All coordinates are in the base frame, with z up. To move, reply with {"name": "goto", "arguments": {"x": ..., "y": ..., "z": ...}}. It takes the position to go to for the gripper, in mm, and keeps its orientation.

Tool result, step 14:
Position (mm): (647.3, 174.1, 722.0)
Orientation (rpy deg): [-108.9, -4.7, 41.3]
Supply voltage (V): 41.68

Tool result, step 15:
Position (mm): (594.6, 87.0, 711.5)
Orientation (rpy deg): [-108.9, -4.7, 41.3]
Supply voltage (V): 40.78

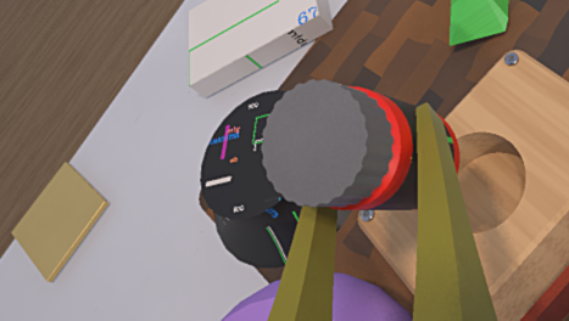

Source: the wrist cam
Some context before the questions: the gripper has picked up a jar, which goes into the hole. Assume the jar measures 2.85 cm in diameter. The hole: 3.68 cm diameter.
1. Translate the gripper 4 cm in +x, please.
{"name": "goto", "arguments": {"x": 634.6, "y": 87.0, "z": 711.5}}

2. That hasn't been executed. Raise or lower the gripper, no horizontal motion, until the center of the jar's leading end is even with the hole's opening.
{"name": "goto", "arguments": {"x": 594.6, "y": 87.0, "z": 664.5}}

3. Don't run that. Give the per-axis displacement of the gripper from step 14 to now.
(-52.7, -87.1, -10.5)
